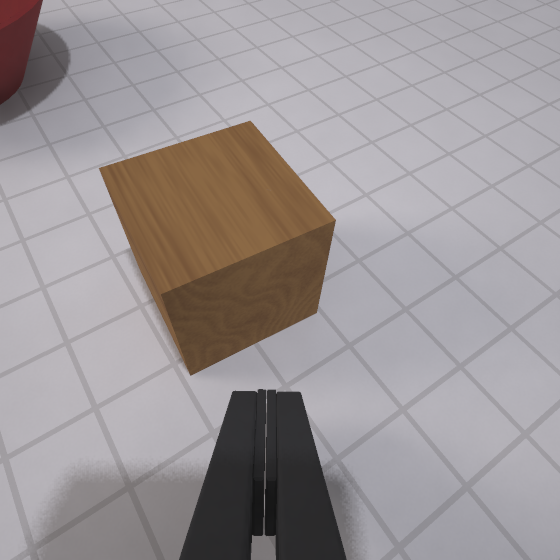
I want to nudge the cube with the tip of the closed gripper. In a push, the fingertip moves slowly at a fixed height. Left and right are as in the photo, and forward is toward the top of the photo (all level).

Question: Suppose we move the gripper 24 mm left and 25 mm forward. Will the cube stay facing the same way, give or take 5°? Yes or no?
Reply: No
